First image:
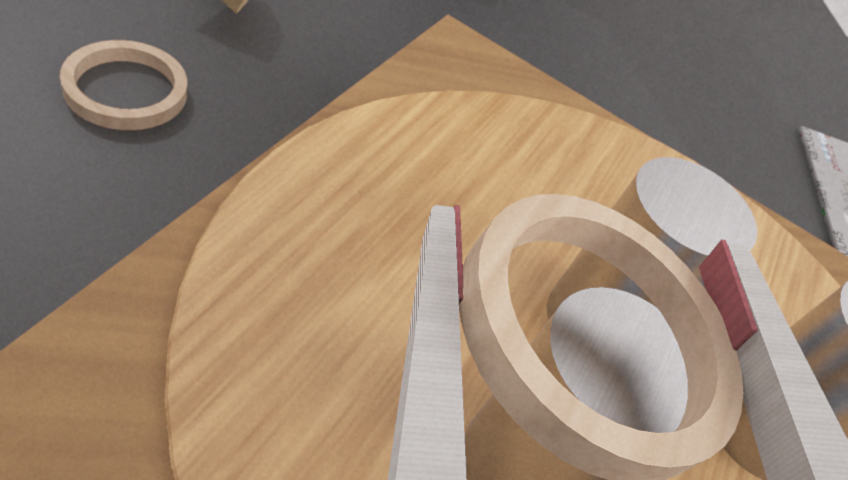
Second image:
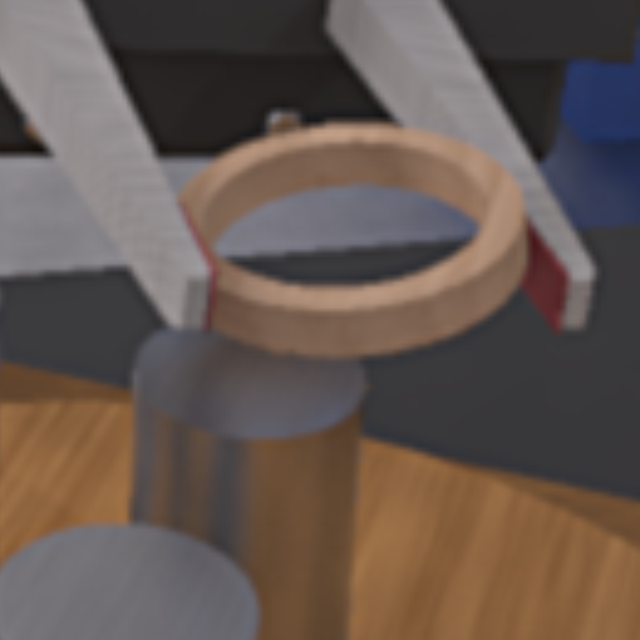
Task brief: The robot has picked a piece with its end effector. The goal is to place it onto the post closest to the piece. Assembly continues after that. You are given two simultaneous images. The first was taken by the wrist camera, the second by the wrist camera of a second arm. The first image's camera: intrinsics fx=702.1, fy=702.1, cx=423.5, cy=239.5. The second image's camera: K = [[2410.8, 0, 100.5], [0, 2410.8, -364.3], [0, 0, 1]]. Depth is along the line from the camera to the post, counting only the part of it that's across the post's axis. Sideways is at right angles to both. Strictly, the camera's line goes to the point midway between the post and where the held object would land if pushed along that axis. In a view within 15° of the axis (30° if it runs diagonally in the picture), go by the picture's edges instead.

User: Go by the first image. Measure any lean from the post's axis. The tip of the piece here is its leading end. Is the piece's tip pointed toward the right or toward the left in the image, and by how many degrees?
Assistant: Toward the left, 5.9°
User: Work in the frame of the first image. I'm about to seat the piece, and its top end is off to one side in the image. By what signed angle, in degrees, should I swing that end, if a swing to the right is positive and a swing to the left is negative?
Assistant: -5.9°
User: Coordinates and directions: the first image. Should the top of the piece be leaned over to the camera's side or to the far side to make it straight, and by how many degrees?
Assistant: To the camera's side, 5.9 degrees.
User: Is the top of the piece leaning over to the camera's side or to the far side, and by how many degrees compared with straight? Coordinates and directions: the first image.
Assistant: To the far side, 5.9 degrees.
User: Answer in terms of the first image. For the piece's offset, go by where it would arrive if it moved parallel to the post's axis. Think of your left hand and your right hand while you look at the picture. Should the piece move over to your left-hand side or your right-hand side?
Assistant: It should move over to the right-hand side.
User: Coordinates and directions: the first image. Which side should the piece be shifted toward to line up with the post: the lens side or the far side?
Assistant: the far side
